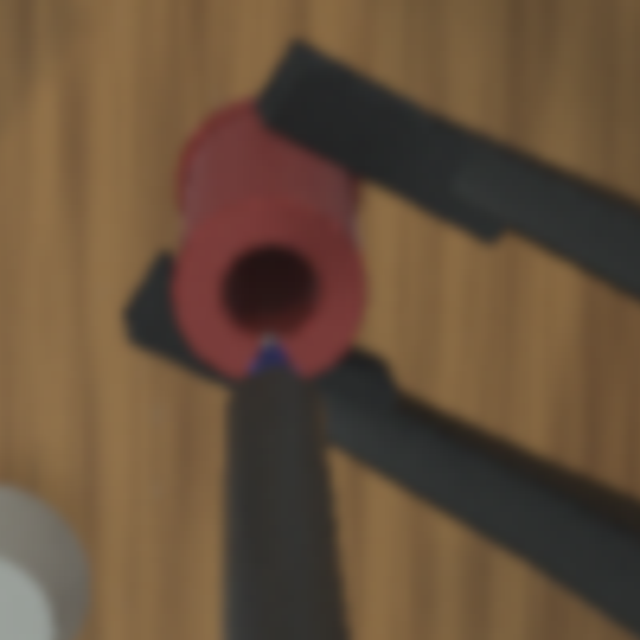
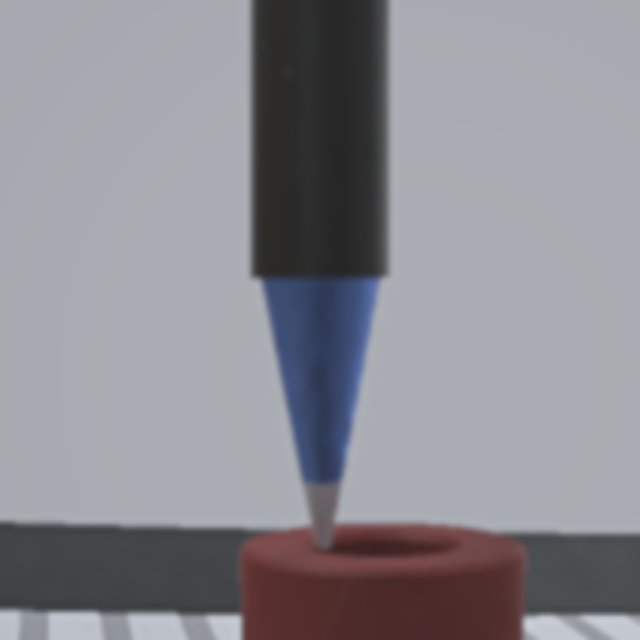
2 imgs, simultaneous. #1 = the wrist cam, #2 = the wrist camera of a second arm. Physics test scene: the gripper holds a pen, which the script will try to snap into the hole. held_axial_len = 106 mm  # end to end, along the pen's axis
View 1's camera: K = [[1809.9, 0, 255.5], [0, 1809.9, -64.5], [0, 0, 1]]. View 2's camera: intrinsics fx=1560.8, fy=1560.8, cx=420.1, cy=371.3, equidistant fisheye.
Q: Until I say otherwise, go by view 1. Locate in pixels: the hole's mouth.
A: x=271, y=293

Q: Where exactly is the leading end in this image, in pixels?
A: x=270, y=337

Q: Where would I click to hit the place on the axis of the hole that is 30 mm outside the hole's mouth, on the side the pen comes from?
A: x=273, y=417

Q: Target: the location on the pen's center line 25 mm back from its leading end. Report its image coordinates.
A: x=275, y=448

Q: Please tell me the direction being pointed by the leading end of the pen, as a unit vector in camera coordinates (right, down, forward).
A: [-0.01, -0.16, 0.99]

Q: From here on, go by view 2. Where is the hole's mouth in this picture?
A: x=382, y=543

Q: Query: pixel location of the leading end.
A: x=322, y=547

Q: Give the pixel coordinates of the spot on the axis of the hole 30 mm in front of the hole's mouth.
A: x=383, y=101

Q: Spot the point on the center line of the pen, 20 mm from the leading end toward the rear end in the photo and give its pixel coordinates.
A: x=320, y=246

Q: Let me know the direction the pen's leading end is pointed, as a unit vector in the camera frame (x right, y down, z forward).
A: [0.00, 1.00, 0.08]

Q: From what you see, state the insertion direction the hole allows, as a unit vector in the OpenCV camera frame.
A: [0.00, 1.00, 0.06]

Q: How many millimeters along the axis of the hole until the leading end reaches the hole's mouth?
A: 0.2 mm

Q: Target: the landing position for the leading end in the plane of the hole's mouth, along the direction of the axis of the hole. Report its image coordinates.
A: x=323, y=549

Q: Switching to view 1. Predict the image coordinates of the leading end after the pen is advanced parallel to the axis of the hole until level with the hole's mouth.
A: x=270, y=337

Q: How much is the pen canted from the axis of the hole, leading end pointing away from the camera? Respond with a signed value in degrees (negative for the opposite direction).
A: -1

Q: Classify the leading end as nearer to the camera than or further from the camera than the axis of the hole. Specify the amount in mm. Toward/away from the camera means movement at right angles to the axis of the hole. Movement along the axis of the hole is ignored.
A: 4.6 mm further

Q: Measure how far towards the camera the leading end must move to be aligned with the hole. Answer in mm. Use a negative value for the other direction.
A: 4.6
